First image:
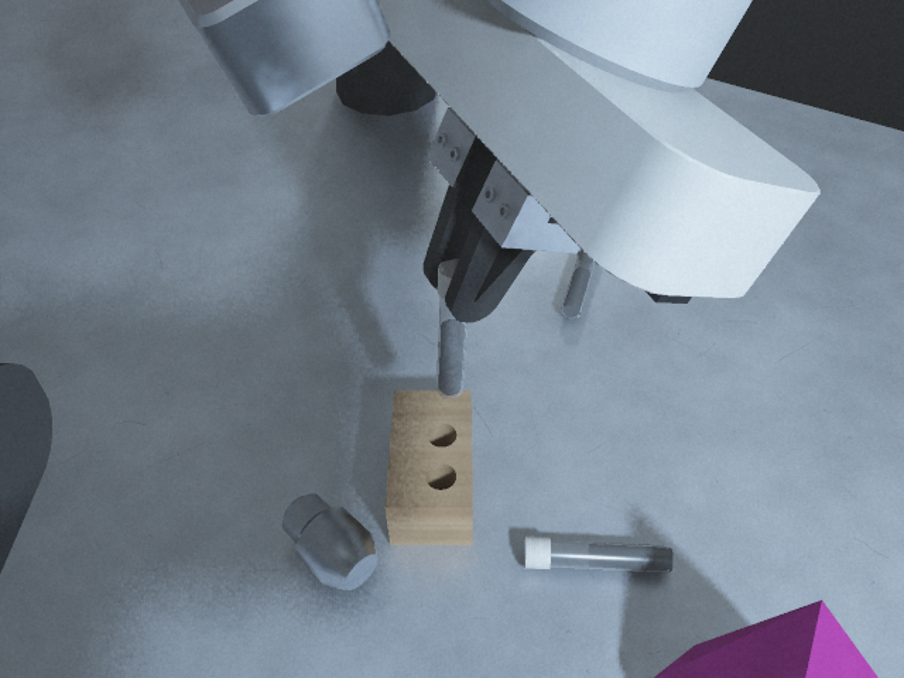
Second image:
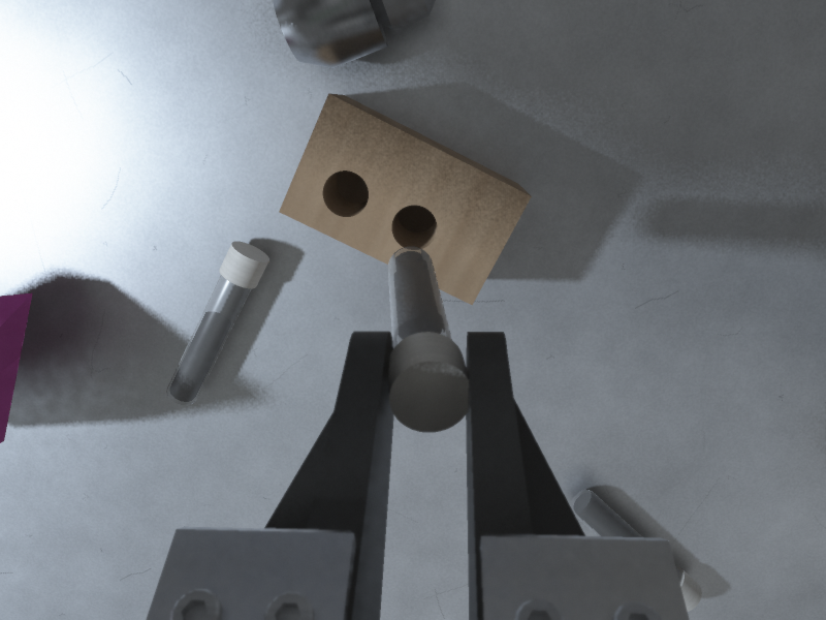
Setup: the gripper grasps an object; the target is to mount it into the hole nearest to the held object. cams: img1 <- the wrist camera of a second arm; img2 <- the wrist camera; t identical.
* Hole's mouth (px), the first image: (441, 435)
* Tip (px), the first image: (449, 390)
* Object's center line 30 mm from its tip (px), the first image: (453, 321)
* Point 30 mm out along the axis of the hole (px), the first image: (439, 381)
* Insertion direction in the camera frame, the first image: [0.01, 0.69, 0.72]
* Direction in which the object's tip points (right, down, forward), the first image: [-0.04, 0.78, 0.63]
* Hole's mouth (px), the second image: (414, 227)
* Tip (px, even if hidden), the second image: (410, 266)
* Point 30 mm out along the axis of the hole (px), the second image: (409, 256)
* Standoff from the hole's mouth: 24 mm
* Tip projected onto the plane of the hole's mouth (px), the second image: (414, 242)
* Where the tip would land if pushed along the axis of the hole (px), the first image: (450, 431)
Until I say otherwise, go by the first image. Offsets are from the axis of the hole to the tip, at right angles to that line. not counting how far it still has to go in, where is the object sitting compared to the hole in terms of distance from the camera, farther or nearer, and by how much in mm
farther, 1 mm
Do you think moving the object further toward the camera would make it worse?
No
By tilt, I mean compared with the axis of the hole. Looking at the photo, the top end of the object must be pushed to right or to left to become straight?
left
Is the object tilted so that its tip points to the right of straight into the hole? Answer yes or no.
no
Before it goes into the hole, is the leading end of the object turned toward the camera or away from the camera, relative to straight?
toward
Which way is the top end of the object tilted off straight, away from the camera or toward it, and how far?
Away from the camera, 7 degrees
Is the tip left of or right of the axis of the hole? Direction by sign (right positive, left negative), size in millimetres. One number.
3
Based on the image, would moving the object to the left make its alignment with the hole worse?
No
